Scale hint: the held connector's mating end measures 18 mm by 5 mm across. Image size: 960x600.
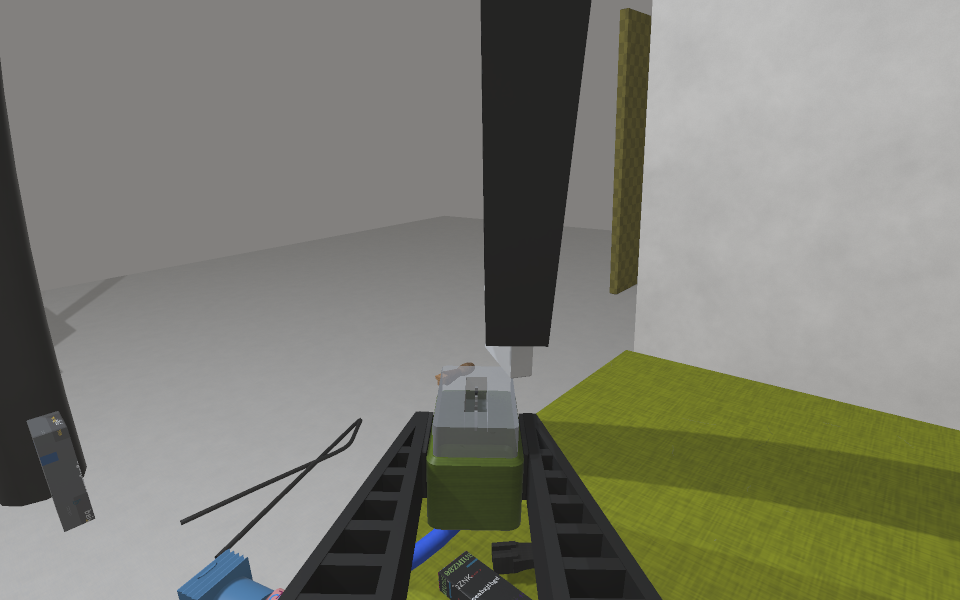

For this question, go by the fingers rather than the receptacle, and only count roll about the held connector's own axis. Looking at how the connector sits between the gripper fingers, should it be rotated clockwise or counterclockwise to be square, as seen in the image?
Clockwise
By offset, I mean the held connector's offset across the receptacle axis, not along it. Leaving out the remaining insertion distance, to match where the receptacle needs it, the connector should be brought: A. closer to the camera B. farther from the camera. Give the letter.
B
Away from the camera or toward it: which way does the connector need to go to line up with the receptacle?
away
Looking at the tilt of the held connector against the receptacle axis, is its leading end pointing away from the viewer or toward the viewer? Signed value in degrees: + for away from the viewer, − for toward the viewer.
0
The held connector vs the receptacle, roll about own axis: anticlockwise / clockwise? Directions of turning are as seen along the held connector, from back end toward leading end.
Anticlockwise
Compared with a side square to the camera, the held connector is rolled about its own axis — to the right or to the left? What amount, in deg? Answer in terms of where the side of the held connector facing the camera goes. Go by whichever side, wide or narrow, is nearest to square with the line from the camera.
Right, 21°
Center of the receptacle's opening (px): (476, 393)
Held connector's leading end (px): (506, 361)
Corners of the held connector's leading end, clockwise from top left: (485, 348), (504, 346), (531, 376), (510, 379)
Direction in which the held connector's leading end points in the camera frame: [-0.02, 0.95, 0.30]
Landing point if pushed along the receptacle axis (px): (505, 405)
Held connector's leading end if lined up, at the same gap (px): (477, 351)
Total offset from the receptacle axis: 0.0091 m
